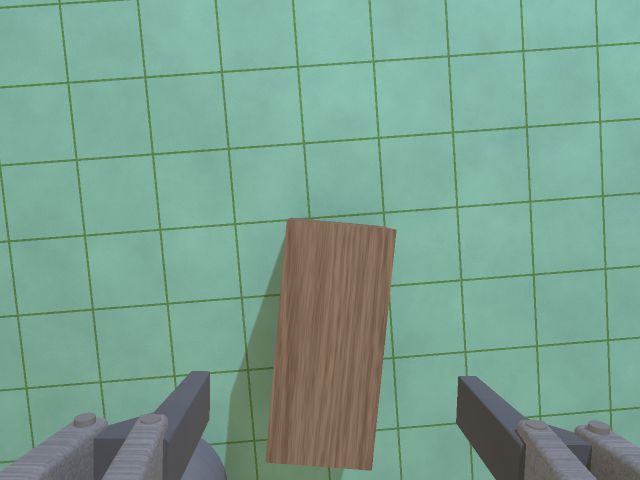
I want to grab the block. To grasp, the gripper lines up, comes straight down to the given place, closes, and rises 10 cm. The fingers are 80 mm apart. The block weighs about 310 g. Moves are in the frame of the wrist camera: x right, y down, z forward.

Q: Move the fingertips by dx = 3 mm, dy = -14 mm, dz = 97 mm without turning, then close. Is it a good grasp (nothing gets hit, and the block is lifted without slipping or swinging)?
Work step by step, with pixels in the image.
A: Open fingertips: (258, 308) and (408, 311)
Their height above the table: 70 mm
Way in: clear.
Between the pads: nothing. They close 5 mm short of it.
Answer: No.
